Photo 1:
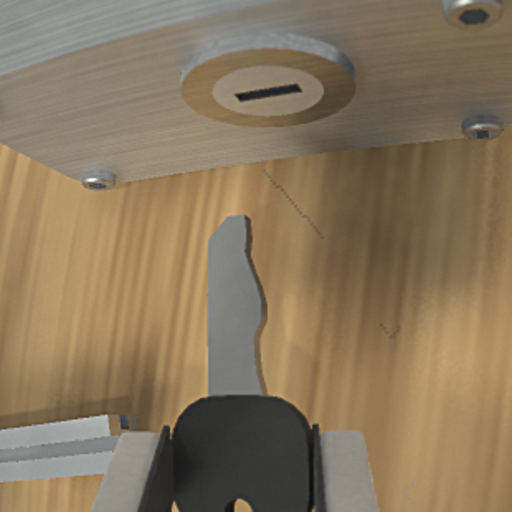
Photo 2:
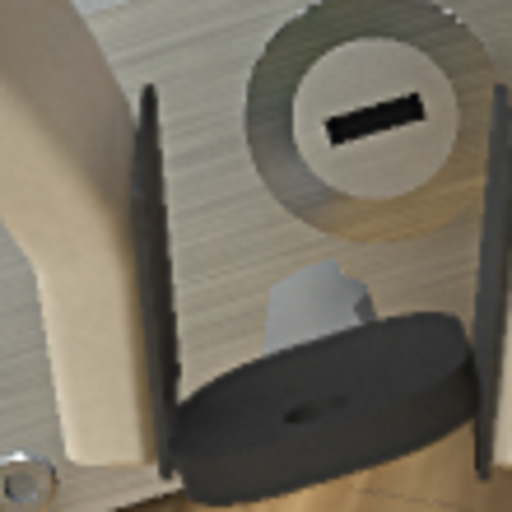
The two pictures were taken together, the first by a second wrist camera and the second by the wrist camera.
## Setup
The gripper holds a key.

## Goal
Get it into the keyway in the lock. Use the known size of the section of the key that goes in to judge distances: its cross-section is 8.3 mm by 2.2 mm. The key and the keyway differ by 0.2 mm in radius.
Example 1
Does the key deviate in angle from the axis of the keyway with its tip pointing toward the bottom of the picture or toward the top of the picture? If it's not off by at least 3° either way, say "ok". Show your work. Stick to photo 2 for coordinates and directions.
Tip at (324, 275)
30 mm back along its center line: (324, 384)
If it were straight, that would be at (328, 386)
The difference has a component of 1.8 px toward the top of the picture
At about 14.54 px/mm, that's 1.8 / 14.54 = 0.1 mm
Its back end leans asin(0.1 / 30) = 0° that way
So: ok
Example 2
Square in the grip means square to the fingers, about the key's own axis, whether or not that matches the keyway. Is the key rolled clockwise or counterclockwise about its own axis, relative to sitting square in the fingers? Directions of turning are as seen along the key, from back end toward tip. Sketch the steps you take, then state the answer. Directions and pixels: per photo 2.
Across its tip, its midline runs from (310, 279) to (339, 270)
Square in the fingers, that would run from (309, 275) to (340, 275)
So it's rolled about 19° counterclockwise
So: Counterclockwise
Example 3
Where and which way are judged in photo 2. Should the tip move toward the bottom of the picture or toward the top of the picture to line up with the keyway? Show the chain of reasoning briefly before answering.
Tip at (324, 275), keyway at (375, 118)
Gap along the axis ≈ 13.7 mm
Pushed straight in, it lands at (323, 237)
Its miss has a component of 118.8 px toward the bottom of the picture
Scale that way ≈ 11.11 px/mm
Offset = 118.8 / 11.11 = 10.7 mm
So: Up
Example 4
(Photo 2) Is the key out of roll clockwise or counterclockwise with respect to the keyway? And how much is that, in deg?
1° counterclockwise
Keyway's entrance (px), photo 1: (268, 92)
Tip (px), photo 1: (239, 217)
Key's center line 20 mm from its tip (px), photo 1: (239, 363)
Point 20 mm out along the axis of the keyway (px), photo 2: (384, 160)
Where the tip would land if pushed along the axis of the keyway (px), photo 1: (239, 126)
